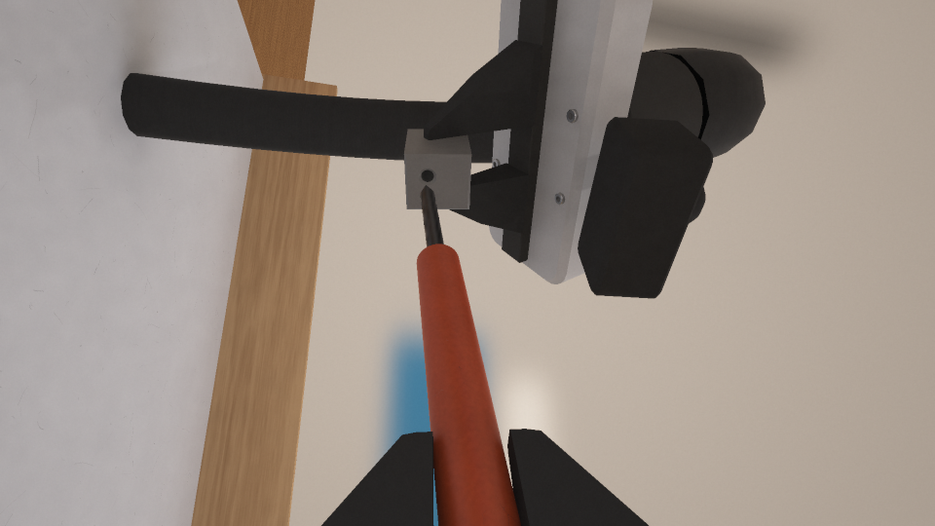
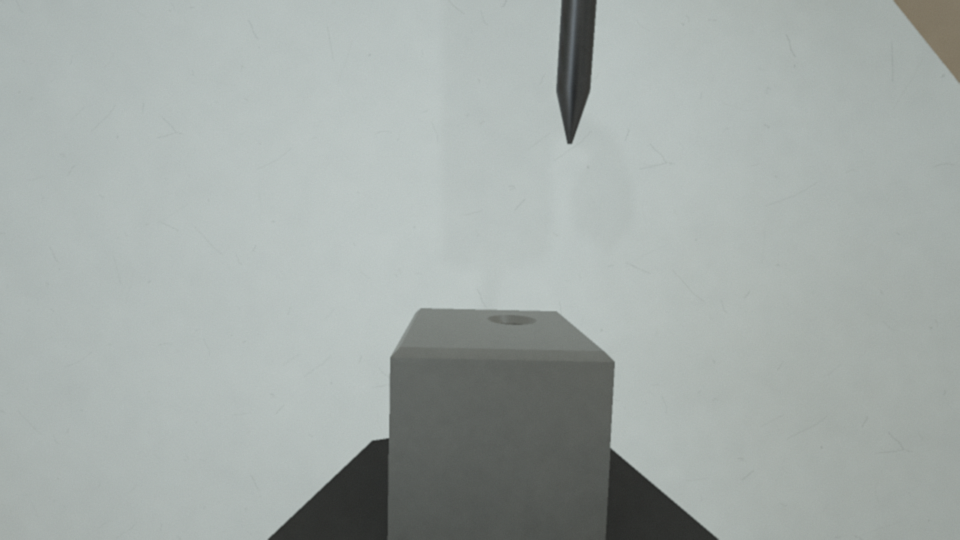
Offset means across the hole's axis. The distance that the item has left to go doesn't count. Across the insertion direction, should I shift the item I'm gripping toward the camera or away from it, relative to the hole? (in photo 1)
I should shift it away from the camera.
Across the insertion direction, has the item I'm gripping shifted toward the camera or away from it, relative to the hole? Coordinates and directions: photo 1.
It has shifted toward the camera.
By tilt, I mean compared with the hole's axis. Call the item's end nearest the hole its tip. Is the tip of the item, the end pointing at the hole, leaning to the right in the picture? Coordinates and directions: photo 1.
No
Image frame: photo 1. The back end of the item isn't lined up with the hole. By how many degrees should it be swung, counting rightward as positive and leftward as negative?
-4.3°
